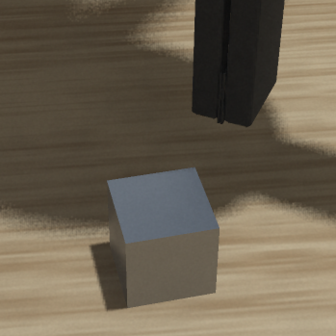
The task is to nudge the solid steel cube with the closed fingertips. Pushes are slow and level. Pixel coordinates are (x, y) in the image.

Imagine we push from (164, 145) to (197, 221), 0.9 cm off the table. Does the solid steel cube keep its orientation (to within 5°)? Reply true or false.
false
